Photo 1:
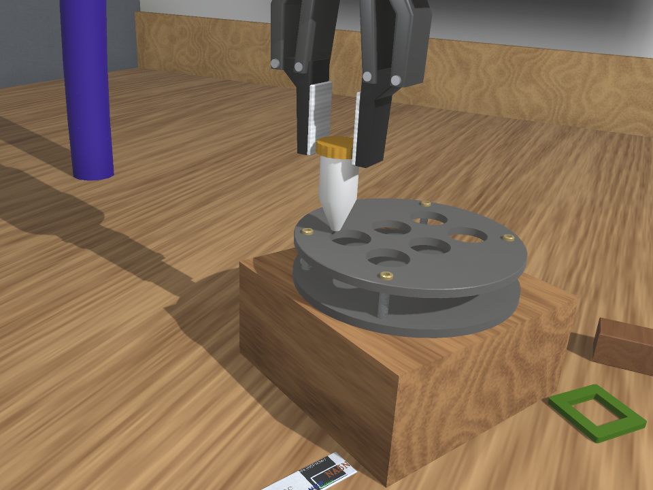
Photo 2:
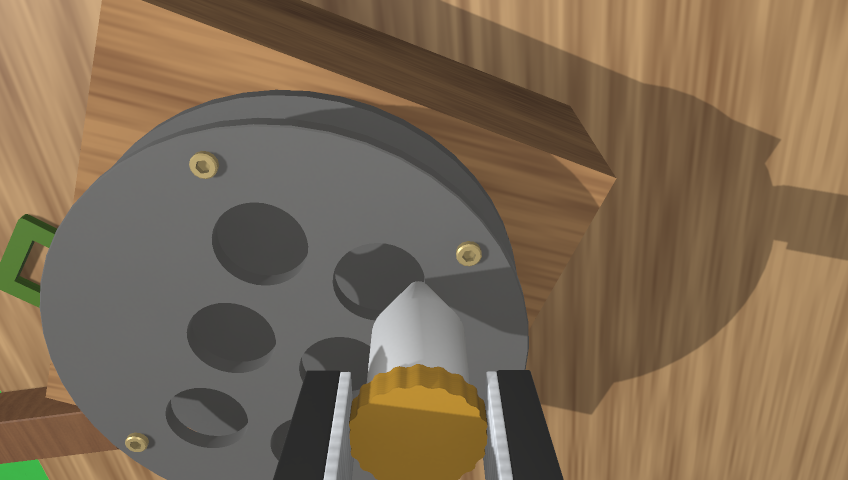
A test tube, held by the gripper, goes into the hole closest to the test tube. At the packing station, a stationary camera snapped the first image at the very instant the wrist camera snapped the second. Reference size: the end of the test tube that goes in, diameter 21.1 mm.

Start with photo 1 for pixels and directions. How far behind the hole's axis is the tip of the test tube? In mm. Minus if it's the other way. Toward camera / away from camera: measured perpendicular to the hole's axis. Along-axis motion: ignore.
5.4
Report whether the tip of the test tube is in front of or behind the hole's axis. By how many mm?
5.4 mm behind
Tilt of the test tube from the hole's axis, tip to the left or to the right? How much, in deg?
0°
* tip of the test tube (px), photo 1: (335, 229)
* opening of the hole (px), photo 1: (350, 237)
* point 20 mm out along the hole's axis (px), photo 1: (352, 203)
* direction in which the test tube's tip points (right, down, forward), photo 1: [-0.05, 0.92, 0.40]
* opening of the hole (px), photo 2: (378, 283)
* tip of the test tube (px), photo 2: (418, 290)
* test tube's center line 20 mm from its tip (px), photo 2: (418, 339)
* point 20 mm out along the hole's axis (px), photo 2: (374, 331)
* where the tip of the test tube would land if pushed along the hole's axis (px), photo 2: (418, 285)
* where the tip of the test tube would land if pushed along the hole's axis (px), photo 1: (335, 232)
